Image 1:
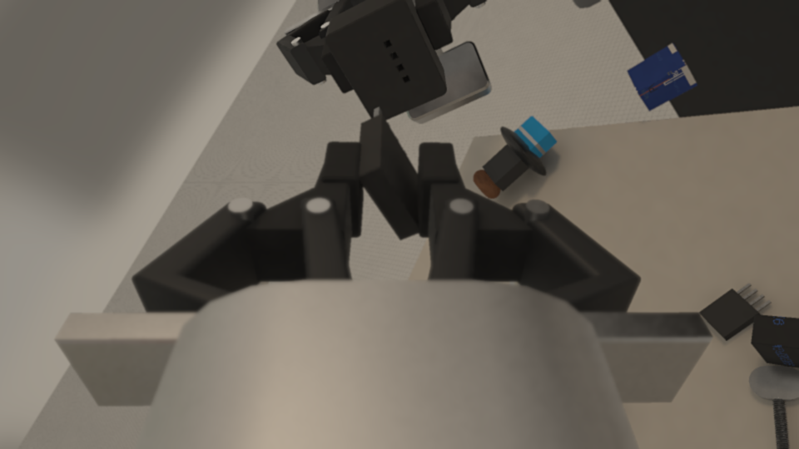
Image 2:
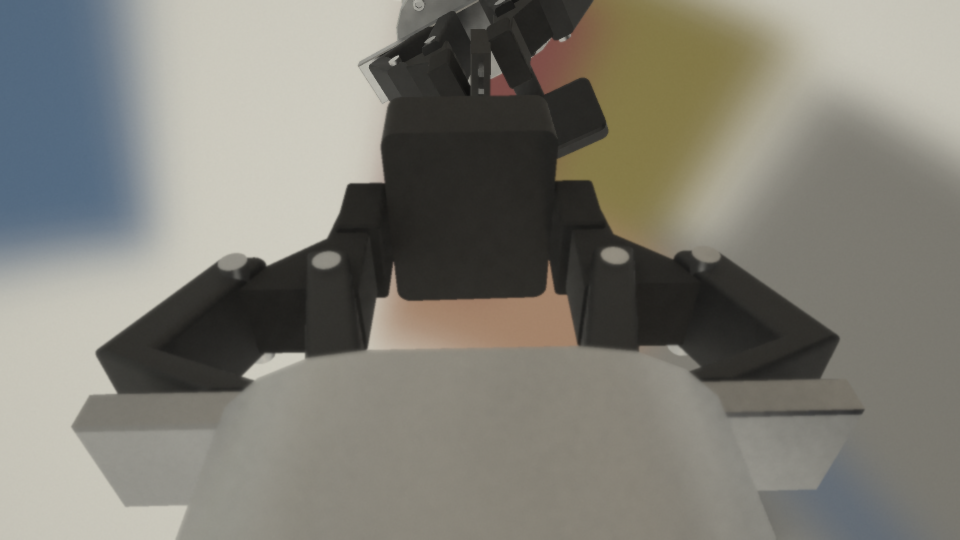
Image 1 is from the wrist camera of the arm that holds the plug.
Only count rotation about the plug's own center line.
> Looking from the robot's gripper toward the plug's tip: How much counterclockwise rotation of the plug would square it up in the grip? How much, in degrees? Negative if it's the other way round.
-28
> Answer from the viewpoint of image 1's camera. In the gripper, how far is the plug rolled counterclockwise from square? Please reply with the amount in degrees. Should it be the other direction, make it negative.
28
